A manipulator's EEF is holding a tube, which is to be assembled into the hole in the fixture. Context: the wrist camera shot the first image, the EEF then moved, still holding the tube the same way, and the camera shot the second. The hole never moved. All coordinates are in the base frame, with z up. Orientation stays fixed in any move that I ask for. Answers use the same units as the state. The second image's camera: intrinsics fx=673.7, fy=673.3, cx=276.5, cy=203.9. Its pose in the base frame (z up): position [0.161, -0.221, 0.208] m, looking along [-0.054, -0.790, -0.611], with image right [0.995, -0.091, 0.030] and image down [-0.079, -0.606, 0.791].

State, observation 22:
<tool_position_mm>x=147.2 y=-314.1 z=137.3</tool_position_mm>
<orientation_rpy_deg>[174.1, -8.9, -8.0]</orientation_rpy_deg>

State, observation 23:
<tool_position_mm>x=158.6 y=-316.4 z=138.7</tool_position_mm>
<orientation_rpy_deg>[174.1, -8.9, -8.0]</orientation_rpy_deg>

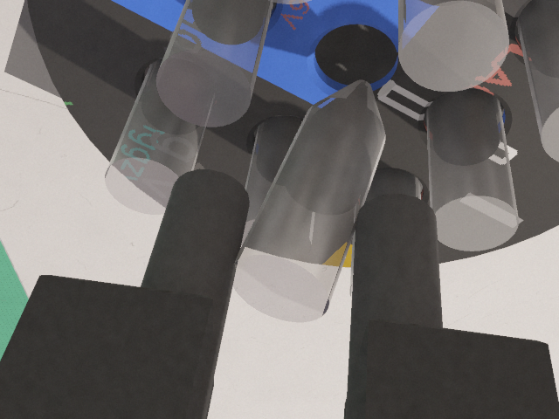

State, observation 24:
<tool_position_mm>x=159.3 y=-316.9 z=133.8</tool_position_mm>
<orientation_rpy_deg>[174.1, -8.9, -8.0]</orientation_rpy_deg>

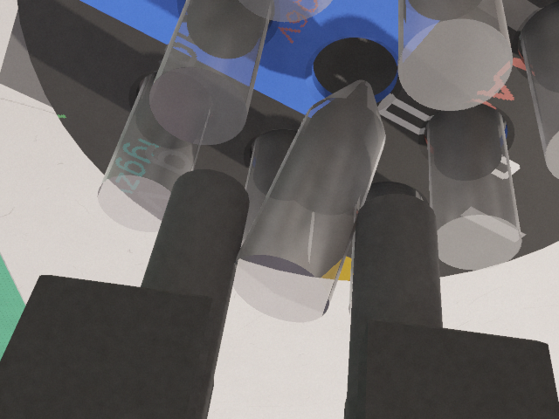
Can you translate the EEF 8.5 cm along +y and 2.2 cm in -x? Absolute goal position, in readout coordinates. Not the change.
x=137.3 y=-231.9 z=133.8

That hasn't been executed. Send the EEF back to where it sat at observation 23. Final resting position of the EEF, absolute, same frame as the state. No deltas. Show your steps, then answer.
Now at x=159.3 y=-316.9 z=133.8
Move by x=-0.7 y=0.5 z=4.9
x: 159.3 - 0.7 = 158.6
y: -316.9 + 0.5 = -316.4
z: 133.8 + 4.9 = 138.7
Answer: x=158.6 y=-316.4 z=138.7
